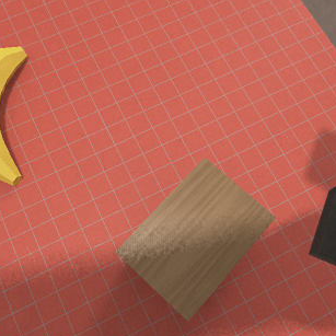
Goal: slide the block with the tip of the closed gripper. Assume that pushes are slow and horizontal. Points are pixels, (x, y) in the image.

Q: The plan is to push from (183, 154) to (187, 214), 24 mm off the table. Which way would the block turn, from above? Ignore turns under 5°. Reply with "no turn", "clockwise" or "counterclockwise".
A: clockwise
